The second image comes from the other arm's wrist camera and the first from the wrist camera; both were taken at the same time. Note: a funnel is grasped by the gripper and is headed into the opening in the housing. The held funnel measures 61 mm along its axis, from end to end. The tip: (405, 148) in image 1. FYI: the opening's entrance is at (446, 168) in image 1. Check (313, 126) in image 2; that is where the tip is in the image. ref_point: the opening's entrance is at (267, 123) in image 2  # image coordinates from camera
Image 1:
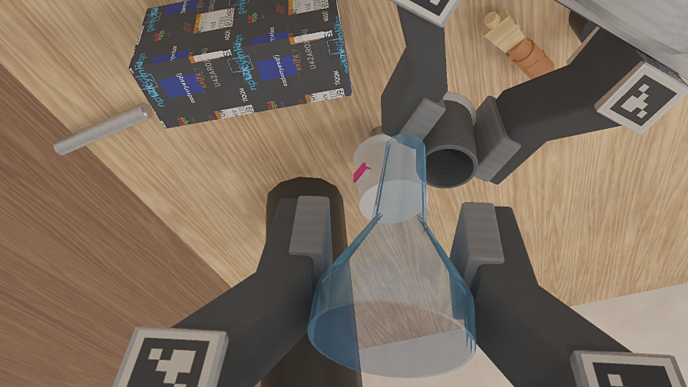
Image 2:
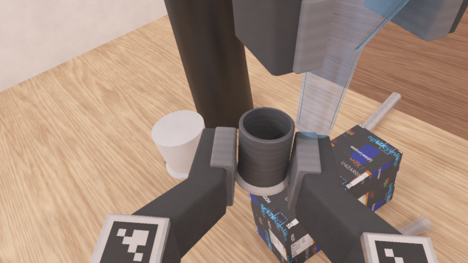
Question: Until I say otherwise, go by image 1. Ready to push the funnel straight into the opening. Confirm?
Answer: Not yet. Swing the funnel's back end 3° right, pivoting on its tip. Shift the funnel 12.1 mm right and 9.3 mm away from the camera. Then slide it straight in.
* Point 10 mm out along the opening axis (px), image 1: (448, 192)
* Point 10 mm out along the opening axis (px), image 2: (269, 98)
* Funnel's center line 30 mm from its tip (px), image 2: (335, 40)
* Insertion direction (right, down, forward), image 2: [-0.01, 0.75, 0.66]
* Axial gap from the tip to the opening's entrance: 0.4 mm
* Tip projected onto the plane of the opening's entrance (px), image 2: (313, 127)
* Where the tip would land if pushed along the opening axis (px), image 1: (405, 147)
